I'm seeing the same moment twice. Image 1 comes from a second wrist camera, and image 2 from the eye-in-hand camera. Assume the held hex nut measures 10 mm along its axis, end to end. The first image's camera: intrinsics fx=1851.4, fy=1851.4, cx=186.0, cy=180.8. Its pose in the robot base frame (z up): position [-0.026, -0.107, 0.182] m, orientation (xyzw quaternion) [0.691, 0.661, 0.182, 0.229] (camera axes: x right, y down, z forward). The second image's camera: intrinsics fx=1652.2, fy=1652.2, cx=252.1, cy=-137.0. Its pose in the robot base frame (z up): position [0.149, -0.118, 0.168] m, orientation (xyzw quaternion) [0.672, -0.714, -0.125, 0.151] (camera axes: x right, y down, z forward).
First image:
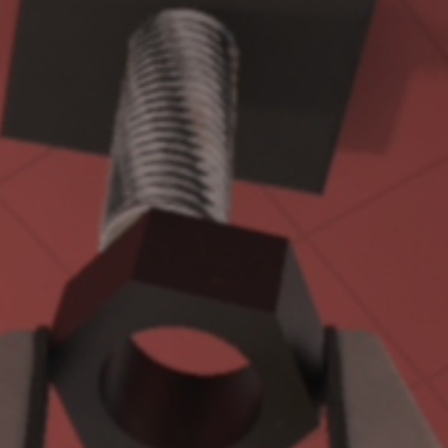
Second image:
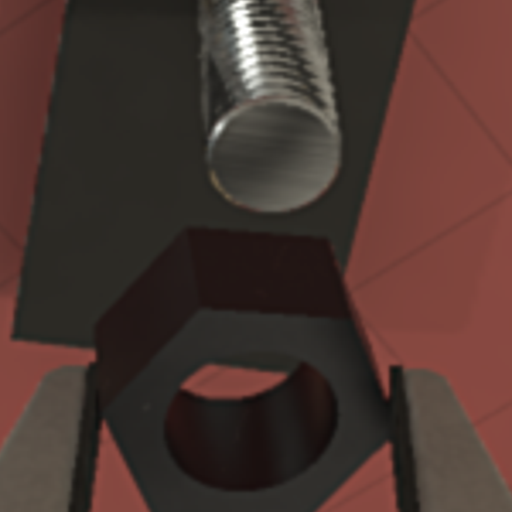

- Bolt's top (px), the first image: [161, 257]
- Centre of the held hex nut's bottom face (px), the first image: [198, 312]
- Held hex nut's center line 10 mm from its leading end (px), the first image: [180, 391]
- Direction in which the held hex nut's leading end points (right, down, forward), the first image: [0.14, -0.55, 0.82]
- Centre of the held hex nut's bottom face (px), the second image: [233, 332]
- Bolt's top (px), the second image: [274, 157]
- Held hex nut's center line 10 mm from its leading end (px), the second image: [251, 421]
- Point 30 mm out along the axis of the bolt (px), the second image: [300, 395]
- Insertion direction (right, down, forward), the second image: [-0.05, -0.38, 0.92]
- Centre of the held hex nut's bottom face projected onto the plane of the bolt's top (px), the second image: [227, 217]
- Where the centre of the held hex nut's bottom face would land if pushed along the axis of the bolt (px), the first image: [206, 204]
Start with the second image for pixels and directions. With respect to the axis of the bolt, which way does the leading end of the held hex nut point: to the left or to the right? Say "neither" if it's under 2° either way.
Left
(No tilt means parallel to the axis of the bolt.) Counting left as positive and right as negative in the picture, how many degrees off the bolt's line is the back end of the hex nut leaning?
-5.2°
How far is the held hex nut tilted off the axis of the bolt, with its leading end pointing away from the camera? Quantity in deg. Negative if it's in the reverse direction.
-0.7
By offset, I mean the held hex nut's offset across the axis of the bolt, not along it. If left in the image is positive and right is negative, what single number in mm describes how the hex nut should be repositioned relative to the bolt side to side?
-4.5 mm
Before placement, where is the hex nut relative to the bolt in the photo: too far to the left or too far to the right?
It's too far to the left.
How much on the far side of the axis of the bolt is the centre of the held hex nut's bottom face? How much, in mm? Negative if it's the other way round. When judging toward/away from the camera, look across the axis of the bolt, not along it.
5.6
